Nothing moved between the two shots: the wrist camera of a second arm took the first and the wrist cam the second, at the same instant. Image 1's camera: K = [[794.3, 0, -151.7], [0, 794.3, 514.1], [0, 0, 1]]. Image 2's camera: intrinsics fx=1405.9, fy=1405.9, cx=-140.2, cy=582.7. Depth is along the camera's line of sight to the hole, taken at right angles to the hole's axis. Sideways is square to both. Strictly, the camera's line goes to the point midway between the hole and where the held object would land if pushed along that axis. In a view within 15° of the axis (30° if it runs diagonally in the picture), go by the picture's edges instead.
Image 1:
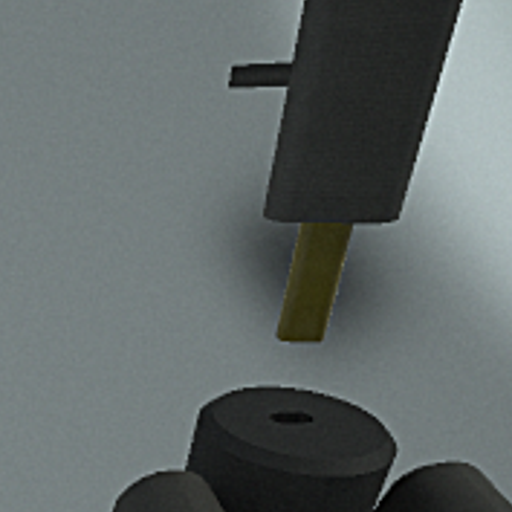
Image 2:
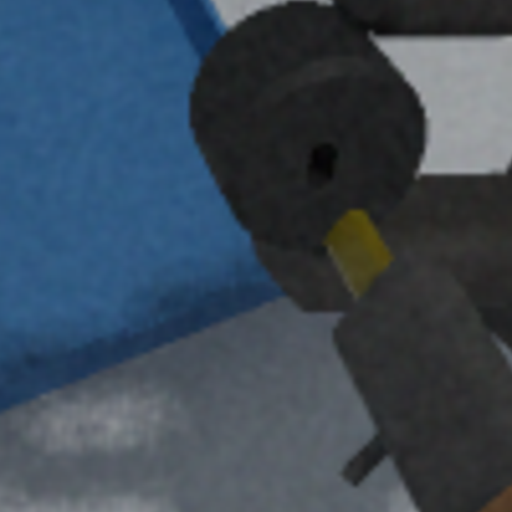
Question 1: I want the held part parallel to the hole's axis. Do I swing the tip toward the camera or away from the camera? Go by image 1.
toward
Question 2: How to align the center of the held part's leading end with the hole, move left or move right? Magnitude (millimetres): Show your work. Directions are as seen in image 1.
Tip at [299, 338], hole at [291, 417]
Gap along the axis ≈ 11.0 mm
Pushed straight in, it lands at [274, 419]
Its miss has a component of 15.7 px left
Scale that way ≈ 8.63 px/mm
Offset = 15.7 / 8.63 = 1.8 mm
Answer: 1.8 mm right
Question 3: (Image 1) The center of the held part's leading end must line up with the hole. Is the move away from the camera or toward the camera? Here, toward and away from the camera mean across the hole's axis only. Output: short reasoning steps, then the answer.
Image 1: tip at [299, 338], hole at [291, 417]
Image 2: tip at [345, 228], hole at [321, 166]
Let g be the gap along the axis, d the offset away from image 1's camera, and s the offset to the right in image 1
s ≈ -1.8 mm
In image 1 it looks 9.5 mm out along the axis: 0.91 g + 0.41 d = 9.5
In image 2 it looks 7.1 mm out along the axis: 0.51 g - 0.83 d - 0.23 s = 7.1
Solving: g = 11.0 mm, d = -1.3 mm
Answer: away
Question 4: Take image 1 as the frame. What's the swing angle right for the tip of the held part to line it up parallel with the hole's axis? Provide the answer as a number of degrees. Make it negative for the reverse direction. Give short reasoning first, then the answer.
Tip at [299, 338]
30 mm back along its center line: [367, 56]
If it were straight, that would be at [384, 54]
The difference has a component of 16.3 px left
At about 11.47 px/mm, that's 16.3 / 11.47 = 1.4 mm
Its rear end leans asin(1.4 / 30) = 3° that way, so its tip points right
Answer: -3
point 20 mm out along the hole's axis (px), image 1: [340, 262]
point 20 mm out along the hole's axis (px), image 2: [375, 248]
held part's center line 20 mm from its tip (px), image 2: [405, 334]
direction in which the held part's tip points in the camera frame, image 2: [-0.05, -0.71, 0.71]
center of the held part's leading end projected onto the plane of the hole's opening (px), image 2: [317, 184]
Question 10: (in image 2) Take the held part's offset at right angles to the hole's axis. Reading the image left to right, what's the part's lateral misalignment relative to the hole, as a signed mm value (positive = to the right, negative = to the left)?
-1.4 mm
